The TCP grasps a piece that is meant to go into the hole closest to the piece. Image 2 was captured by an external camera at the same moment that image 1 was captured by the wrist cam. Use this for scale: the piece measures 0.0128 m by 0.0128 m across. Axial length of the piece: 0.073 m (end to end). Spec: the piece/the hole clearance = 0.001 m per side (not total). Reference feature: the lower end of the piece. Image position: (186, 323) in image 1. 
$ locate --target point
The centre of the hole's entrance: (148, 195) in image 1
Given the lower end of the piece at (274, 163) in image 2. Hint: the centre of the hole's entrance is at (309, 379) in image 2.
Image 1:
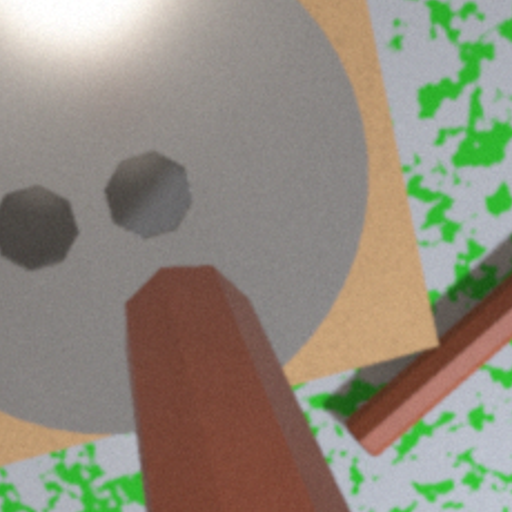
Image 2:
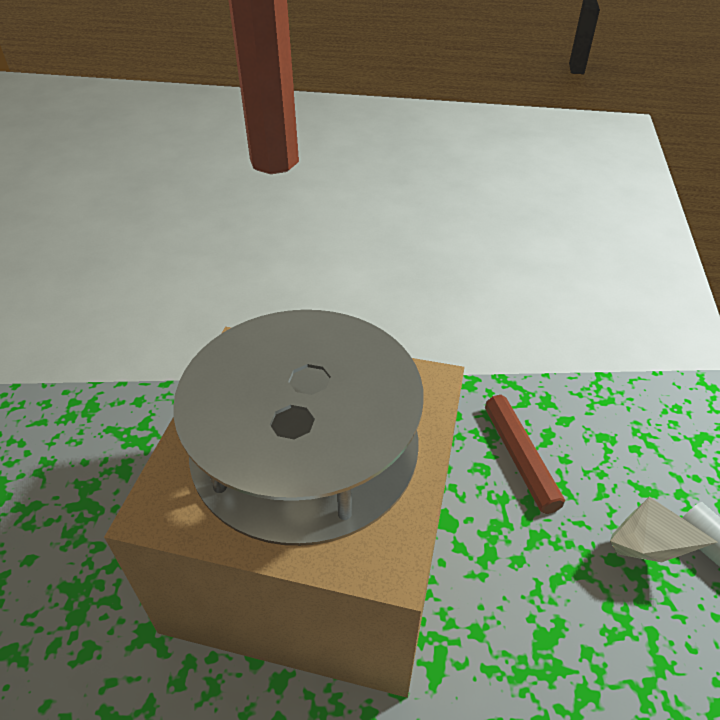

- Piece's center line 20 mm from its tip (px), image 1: (206, 393)
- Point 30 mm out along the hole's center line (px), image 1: (161, 236)
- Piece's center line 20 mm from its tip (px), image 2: (267, 91)
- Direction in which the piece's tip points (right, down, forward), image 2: [0.00, 0.70, 0.72]
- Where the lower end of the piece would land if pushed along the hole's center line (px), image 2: (296, 377)
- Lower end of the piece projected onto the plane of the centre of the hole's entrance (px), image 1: (139, 169)
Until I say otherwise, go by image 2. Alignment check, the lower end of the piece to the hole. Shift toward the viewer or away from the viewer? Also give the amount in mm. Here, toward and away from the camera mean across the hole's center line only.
Toward, 1 mm
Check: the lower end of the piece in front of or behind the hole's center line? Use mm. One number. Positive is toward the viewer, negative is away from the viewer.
-1
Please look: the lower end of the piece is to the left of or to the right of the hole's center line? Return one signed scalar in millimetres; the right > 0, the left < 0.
-5
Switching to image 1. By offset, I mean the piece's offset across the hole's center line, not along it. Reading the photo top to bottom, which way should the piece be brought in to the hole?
Toward the bottom
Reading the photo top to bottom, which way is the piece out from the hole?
Toward the top
